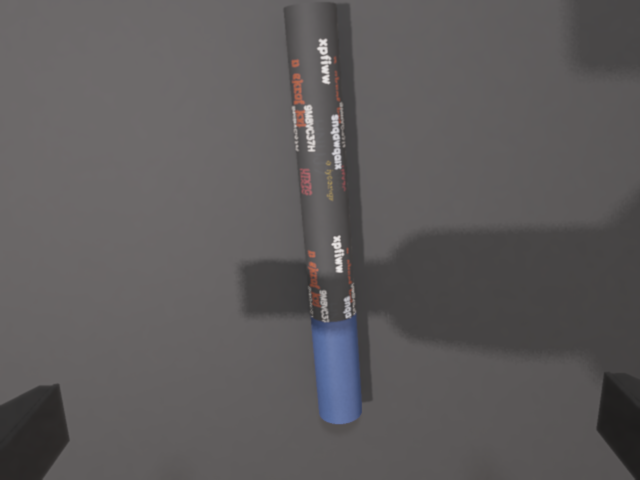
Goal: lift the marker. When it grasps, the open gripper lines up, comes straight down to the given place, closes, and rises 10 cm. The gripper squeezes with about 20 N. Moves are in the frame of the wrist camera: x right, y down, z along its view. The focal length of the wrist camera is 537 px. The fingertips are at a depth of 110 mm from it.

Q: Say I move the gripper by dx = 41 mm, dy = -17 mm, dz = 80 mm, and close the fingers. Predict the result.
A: It's held firmly, and lifts cleanly.
